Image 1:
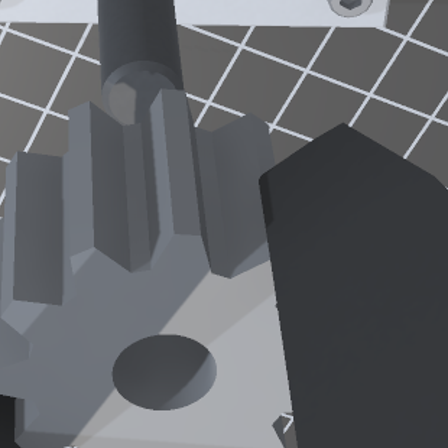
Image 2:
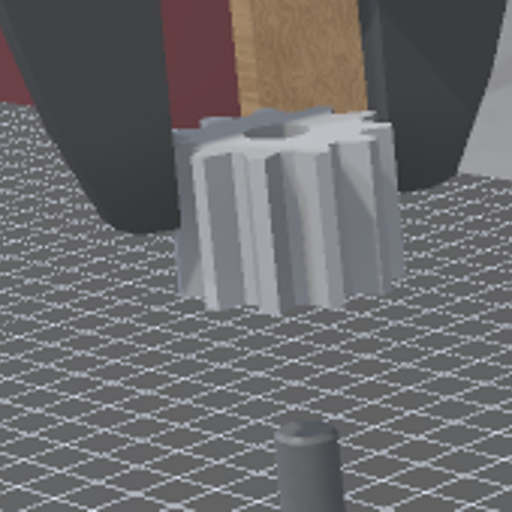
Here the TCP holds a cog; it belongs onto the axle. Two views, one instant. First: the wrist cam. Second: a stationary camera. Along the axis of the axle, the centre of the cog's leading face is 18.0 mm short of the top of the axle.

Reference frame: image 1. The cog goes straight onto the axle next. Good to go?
Yes. It's lined up and straight, so push it straight on.
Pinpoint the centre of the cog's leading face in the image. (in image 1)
(153, 222)
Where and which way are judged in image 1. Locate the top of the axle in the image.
(143, 99)
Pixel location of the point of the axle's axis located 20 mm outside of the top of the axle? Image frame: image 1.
(154, 237)
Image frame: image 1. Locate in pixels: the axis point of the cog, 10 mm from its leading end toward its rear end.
(159, 301)
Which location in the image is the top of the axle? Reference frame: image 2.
(305, 428)
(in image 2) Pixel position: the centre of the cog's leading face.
(291, 281)
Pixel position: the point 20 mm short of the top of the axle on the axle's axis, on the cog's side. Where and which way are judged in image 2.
(289, 264)
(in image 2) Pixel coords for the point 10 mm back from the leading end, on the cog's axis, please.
(283, 198)
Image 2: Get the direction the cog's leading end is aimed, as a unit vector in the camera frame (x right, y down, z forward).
[0.11, 0.99, 0.10]
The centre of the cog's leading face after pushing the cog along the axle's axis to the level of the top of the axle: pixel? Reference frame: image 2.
(305, 428)
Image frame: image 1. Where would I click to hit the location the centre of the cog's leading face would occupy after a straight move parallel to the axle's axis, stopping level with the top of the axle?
(143, 99)
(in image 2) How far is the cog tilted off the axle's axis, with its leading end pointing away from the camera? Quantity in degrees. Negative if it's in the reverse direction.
0
